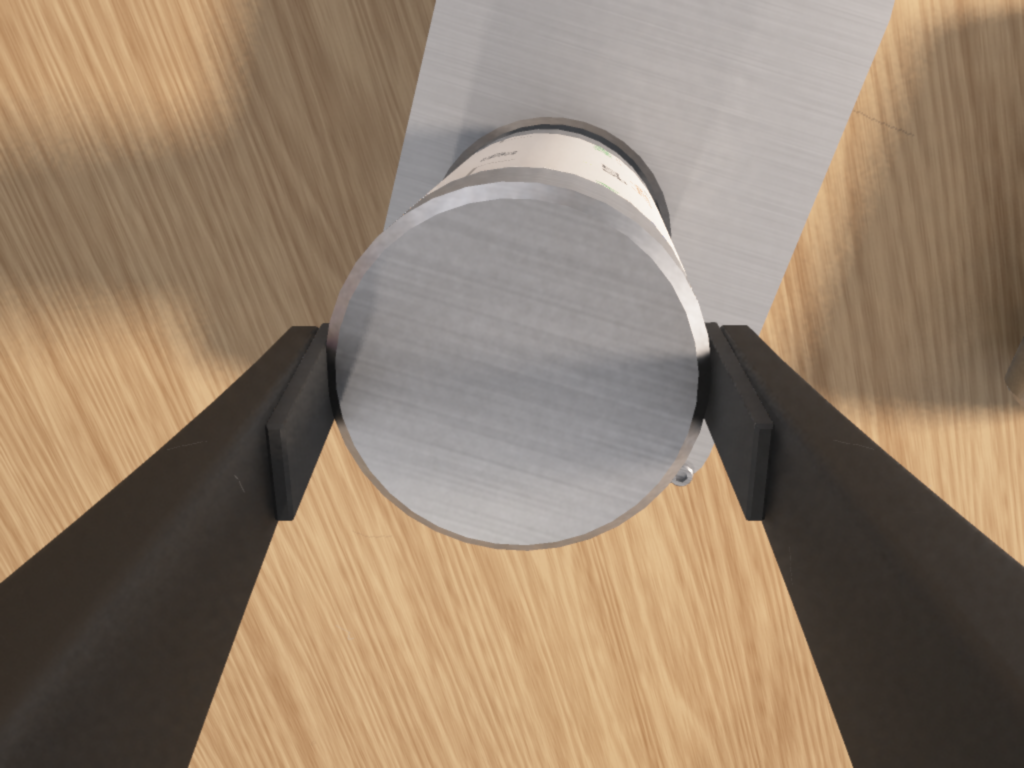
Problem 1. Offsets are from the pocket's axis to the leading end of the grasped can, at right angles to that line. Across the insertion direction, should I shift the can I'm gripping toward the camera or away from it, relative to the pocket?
I should shift it away from the camera.
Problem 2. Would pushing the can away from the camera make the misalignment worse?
No
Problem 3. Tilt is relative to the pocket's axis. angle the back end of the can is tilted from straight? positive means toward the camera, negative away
+6°
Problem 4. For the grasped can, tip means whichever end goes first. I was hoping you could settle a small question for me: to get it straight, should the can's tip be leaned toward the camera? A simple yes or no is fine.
Yes
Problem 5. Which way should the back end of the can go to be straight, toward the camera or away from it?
Away from the camera, by 6°.
